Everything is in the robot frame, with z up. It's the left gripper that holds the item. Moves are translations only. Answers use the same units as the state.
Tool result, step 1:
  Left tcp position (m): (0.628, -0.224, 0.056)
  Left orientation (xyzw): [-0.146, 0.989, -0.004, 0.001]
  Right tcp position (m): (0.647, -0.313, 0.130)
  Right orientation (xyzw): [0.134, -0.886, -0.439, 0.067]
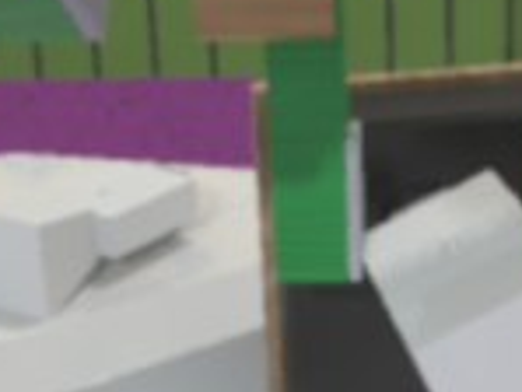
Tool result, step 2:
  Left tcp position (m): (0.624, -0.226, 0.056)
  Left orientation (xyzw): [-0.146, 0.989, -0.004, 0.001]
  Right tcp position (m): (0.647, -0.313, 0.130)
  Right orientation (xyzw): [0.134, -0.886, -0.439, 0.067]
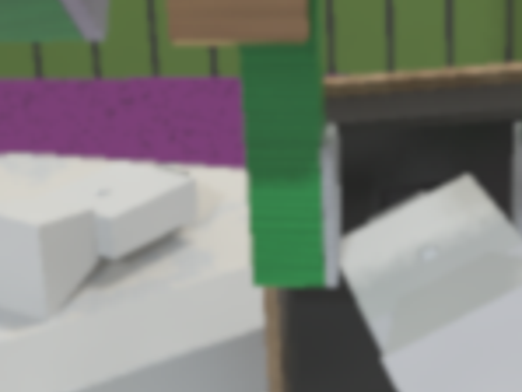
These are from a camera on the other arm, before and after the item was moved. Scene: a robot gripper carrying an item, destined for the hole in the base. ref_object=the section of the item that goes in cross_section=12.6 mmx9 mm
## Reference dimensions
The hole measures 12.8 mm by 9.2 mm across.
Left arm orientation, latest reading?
[-0.146, 0.989, -0.004, 0.001]
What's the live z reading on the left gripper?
0.056
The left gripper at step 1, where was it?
(0.628, -0.224, 0.056)
